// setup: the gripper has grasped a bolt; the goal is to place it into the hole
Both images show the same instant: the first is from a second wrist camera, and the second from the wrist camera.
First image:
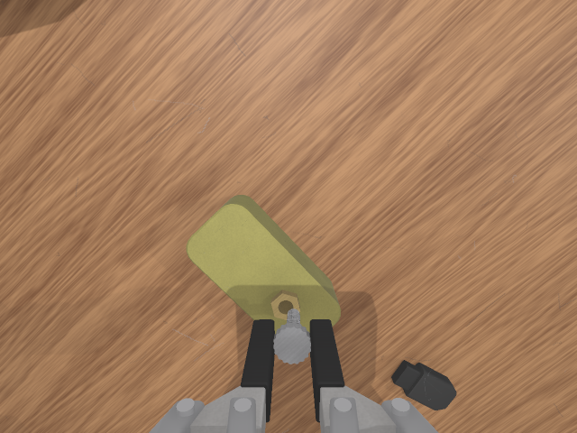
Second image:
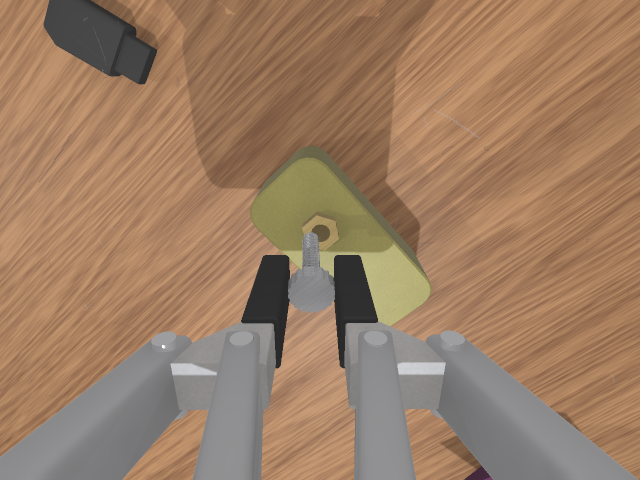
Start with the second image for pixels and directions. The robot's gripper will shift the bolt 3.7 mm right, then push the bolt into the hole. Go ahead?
Not yet. Swing the bolt's rear end 3 degrees left and 9 degrees to the near side, pivoting on its tip. Then make that move, and push it straight in.
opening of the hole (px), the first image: (285, 307)
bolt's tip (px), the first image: (293, 314)
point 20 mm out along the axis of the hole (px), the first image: (285, 330)
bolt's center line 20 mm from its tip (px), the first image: (292, 332)
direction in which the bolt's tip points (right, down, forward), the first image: [0.03, -0.06, 1.00]
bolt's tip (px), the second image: (310, 238)
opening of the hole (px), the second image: (320, 233)
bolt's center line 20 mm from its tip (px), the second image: (311, 271)
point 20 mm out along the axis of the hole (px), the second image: (320, 255)
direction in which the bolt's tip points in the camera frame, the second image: [-0.03, -0.53, 0.85]
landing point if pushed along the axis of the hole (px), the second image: (311, 232)
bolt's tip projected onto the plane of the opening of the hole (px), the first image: (293, 307)

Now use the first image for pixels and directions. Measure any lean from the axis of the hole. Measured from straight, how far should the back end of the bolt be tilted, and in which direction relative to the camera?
9°, away from the camera

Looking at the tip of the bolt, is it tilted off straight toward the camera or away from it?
Away

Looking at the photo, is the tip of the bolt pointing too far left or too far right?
It's pointing too far right.
